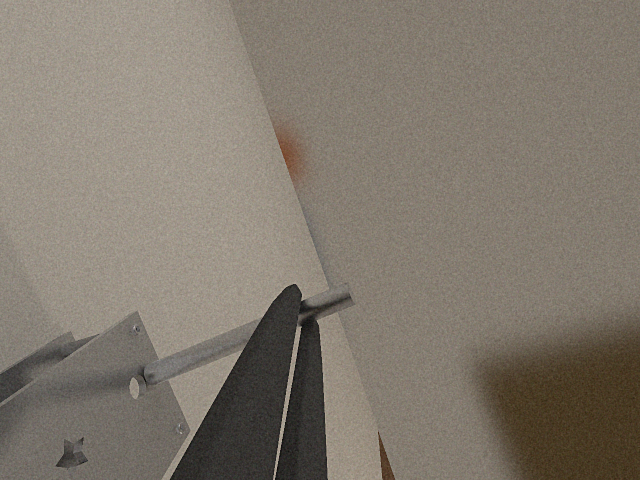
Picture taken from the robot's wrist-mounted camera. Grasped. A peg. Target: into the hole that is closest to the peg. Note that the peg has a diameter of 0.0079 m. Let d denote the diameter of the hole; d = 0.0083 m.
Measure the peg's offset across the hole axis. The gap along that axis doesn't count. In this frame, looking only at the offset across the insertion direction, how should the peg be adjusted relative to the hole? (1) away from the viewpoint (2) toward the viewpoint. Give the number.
2

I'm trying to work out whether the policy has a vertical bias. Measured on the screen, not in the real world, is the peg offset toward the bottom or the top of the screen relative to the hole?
Top

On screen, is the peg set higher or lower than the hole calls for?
higher

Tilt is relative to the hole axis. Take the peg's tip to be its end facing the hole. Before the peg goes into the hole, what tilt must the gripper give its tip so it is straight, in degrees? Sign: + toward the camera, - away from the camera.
+3°

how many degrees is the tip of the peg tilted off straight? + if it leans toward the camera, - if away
-3°

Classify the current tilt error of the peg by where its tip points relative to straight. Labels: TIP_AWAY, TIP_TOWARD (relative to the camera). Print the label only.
TIP_AWAY

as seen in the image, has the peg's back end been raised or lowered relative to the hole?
it's been raised.

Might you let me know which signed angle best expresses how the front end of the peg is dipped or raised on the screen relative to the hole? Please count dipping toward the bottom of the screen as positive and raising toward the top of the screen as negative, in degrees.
+6°

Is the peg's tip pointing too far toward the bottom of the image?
Yes
